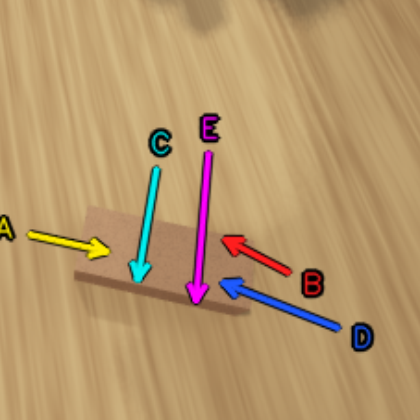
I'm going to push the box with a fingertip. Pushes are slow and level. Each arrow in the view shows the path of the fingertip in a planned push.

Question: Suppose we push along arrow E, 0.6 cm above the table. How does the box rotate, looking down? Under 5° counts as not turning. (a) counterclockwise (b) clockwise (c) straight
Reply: b
